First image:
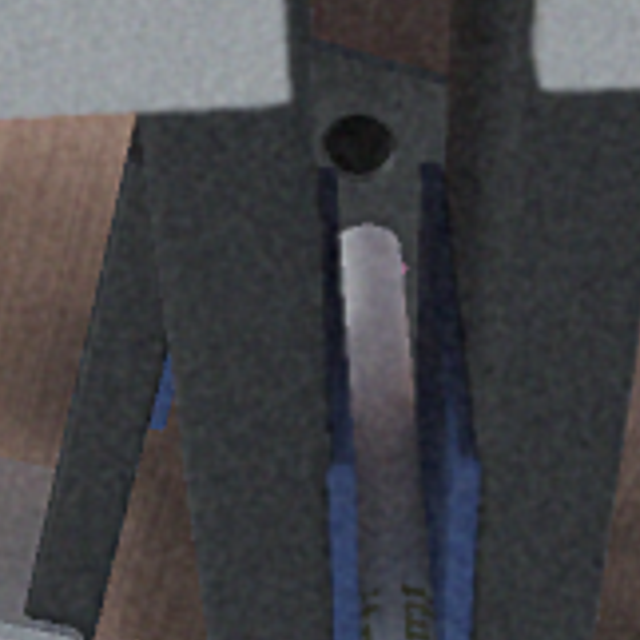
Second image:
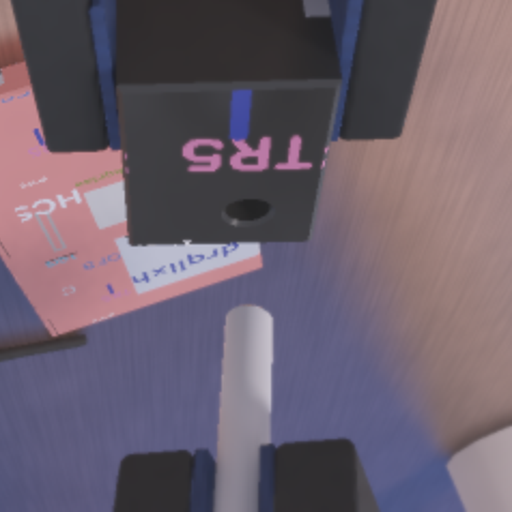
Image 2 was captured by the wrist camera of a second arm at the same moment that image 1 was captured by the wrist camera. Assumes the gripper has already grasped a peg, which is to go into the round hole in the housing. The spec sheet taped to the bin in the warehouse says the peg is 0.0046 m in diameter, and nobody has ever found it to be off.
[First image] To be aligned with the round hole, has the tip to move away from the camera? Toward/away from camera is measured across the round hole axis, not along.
no
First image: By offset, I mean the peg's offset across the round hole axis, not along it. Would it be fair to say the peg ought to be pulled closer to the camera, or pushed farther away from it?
pulled
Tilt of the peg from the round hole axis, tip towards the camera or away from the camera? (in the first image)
towards
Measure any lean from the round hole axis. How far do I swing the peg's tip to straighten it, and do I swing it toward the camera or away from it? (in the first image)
12°, away from the camera
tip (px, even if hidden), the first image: (365, 243)
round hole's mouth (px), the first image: (358, 147)
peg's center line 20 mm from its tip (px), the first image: (383, 469)
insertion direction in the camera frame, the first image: [0.05, -0.61, 0.79]
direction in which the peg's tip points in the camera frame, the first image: [-0.03, -0.77, 0.64]
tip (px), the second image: (249, 315)
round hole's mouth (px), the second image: (247, 213)
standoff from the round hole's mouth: 12.0 mm
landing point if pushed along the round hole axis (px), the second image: (240, 210)
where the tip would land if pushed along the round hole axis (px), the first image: (367, 159)
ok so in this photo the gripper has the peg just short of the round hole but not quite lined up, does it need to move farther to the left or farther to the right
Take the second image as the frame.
farther to the right
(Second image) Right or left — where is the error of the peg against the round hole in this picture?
Left
